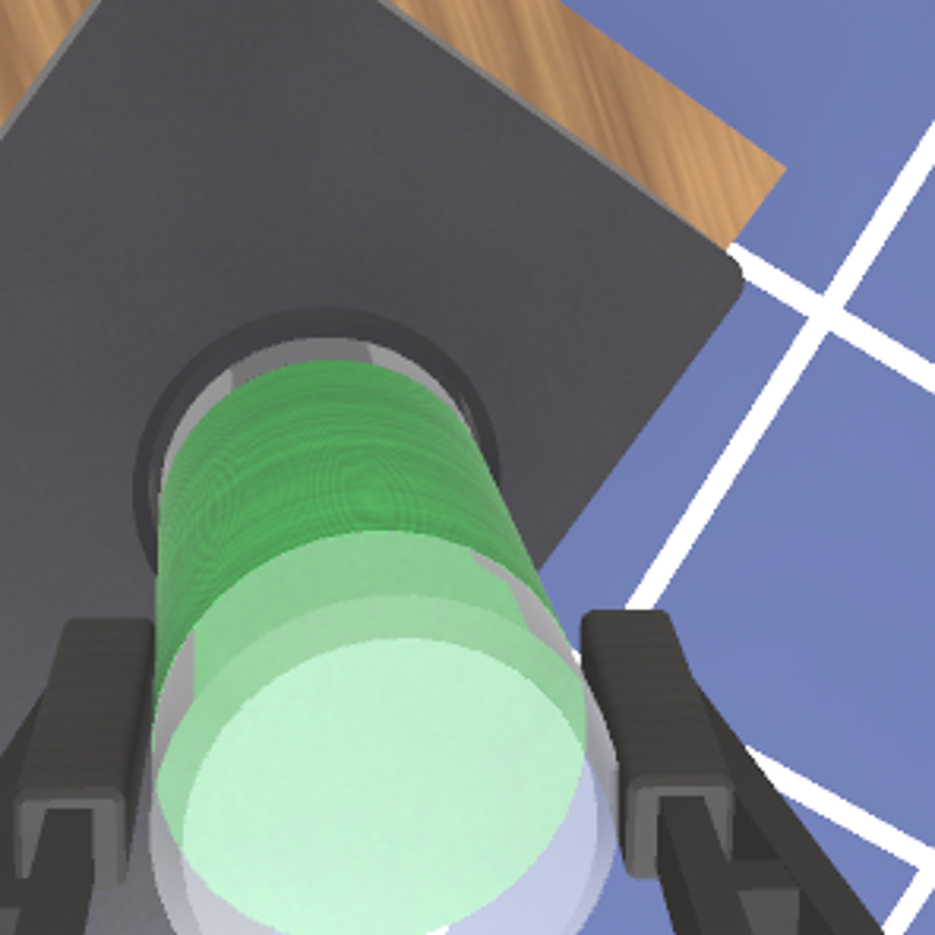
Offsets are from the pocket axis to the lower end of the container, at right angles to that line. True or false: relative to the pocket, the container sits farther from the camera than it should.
False

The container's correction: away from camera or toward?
Away from the camera.

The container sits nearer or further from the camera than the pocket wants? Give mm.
Nearer, 1.0 mm.
